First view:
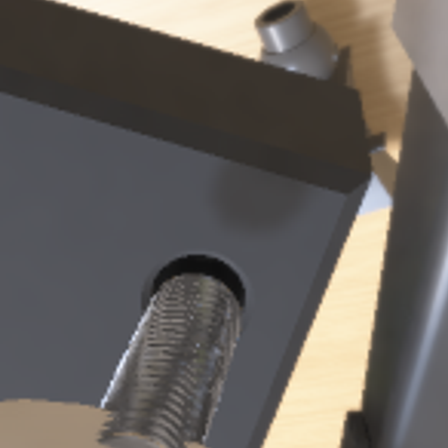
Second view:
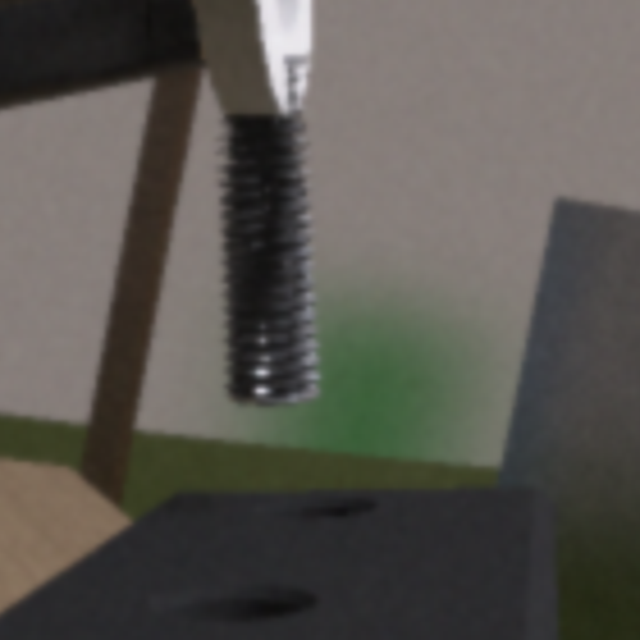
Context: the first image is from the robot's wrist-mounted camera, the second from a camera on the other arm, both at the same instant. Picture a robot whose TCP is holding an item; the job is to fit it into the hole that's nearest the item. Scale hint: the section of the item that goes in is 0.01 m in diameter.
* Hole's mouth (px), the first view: [197, 302]
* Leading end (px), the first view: [195, 315]
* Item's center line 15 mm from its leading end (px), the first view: [170, 379]
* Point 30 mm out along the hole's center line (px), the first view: [179, 435]
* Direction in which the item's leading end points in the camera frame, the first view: [0.27, -0.47, 0.84]
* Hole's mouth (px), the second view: [315, 507]
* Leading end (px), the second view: [272, 396]
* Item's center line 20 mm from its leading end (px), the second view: [265, 202]
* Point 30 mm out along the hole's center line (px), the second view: [305, 217]
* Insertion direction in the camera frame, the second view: [0.03, 1.00, -0.06]
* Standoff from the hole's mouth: 11.7 mm
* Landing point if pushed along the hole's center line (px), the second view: [276, 508]
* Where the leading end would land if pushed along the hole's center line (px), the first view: [201, 270]
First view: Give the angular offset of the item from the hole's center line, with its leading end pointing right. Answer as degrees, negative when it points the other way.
6
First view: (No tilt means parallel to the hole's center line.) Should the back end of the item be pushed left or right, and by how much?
Right, 6°
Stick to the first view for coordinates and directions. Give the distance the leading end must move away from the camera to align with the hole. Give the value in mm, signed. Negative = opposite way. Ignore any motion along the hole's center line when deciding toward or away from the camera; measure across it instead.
4.0
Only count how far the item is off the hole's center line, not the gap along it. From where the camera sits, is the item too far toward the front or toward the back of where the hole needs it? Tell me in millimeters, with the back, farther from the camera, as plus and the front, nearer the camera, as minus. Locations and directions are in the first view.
-4.0 mm
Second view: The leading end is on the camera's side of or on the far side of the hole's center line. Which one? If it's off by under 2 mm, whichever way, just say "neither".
neither
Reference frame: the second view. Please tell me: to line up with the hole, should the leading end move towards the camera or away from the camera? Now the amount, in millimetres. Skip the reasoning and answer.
0.0 mm
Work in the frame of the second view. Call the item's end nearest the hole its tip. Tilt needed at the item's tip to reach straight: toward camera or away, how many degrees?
Toward, 6°
